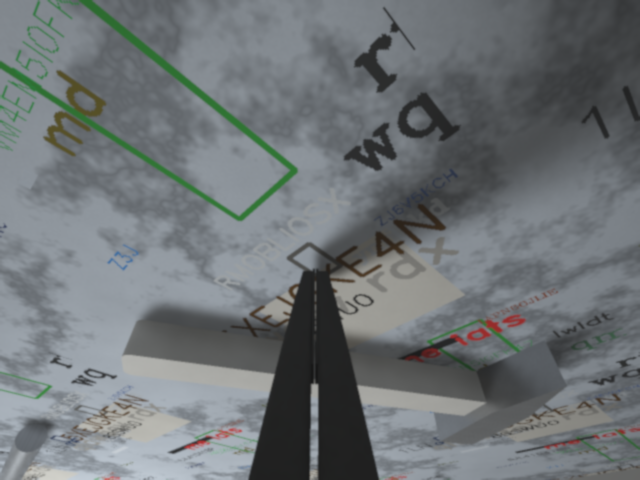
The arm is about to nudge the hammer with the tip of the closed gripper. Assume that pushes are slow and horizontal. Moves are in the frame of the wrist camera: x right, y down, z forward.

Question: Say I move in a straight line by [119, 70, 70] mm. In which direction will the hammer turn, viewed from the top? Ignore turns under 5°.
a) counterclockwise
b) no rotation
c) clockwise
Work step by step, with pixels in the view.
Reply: The push goes from [315, 280] to [530, 391].
In the view, it goes mostly right.
The center of mass is at [467, 399]. Projected to the push's height, it's at [464, 387].
The push's line passes above the center of mass.
Pushing right, above the center of mass, turns it clockwise.
Answer: c
